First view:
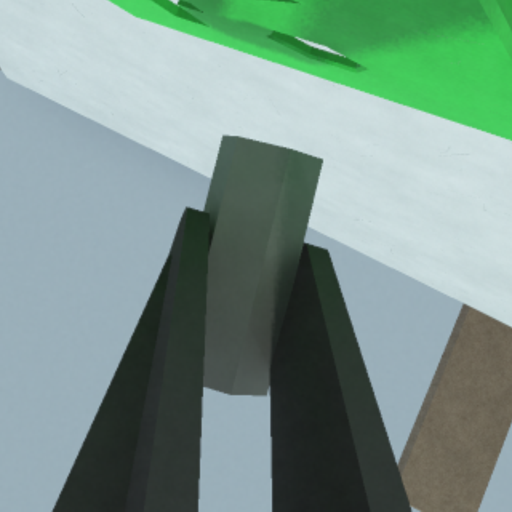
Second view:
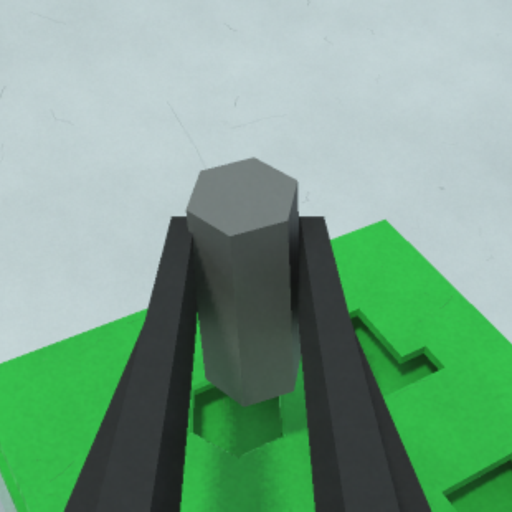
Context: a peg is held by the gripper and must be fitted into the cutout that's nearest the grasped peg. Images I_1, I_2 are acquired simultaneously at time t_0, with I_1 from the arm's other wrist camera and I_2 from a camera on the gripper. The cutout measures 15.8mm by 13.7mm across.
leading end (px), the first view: (272,147)
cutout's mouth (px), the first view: (315,52)
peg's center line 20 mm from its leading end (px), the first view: (237,288)
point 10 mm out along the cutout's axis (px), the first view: (291,116)
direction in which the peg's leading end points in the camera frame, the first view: [0.24, -0.96, 0.11]
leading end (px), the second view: (254,363)
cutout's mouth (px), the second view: (237,410)
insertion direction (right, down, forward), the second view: [-0.08, 0.84, 0.54]
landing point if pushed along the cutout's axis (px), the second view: (246,431)
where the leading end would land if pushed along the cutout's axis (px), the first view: (311,46)

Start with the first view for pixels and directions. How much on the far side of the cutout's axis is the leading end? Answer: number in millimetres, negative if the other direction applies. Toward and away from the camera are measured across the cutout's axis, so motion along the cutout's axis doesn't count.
-3.9

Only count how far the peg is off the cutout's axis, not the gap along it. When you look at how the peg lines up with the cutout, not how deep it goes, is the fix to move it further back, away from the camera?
Yes

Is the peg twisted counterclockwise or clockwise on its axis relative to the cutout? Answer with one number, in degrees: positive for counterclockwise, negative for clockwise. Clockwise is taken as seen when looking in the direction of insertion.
-12.7

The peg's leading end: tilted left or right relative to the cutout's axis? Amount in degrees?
7.5 degrees left

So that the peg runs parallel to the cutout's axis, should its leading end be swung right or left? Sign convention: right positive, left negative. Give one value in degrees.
7.5

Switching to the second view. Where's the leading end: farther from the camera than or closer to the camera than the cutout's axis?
closer

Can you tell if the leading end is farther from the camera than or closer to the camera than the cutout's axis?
closer
